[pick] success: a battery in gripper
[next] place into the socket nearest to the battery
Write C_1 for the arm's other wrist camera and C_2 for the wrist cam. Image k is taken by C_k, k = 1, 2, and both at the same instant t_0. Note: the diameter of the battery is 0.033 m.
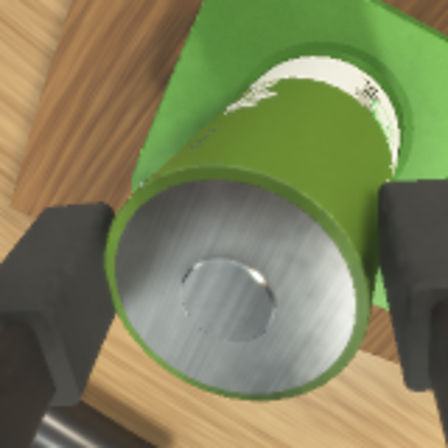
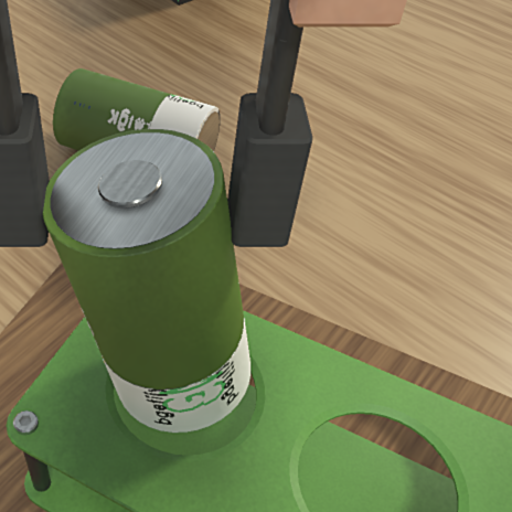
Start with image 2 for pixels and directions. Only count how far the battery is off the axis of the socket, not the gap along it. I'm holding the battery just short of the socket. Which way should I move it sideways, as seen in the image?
Right.

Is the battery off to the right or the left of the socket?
It's off to the left.

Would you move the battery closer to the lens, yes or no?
Yes

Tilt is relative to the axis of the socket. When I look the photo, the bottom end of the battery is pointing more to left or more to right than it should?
right

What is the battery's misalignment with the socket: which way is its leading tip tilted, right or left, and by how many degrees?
Right, 11.2 degrees

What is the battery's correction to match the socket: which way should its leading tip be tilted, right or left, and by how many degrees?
Left, 11.2 degrees
